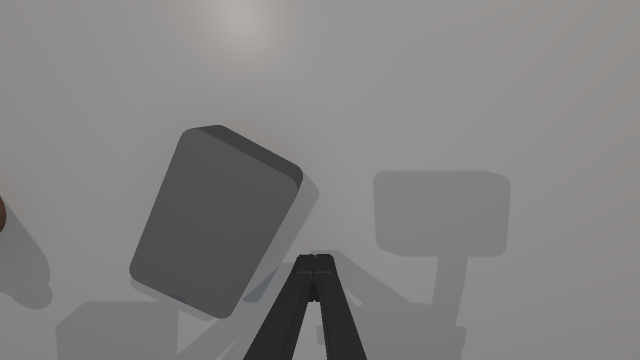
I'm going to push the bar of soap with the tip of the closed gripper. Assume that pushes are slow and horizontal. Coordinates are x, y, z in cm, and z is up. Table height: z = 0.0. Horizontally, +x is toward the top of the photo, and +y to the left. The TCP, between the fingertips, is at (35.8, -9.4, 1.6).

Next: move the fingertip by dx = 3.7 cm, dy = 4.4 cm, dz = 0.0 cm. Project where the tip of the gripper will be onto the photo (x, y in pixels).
(234, 205)

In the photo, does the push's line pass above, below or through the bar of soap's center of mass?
Above it

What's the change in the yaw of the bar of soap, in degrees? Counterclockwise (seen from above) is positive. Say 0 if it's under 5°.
30

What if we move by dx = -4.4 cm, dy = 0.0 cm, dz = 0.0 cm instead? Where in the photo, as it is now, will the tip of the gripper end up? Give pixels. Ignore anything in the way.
(315, 330)

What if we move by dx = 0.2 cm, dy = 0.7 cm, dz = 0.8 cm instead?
(302, 273)

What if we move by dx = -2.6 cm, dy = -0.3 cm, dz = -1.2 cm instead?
(321, 292)

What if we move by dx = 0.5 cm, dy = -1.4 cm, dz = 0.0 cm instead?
(340, 261)

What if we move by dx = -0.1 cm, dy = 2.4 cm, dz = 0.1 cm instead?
(273, 269)
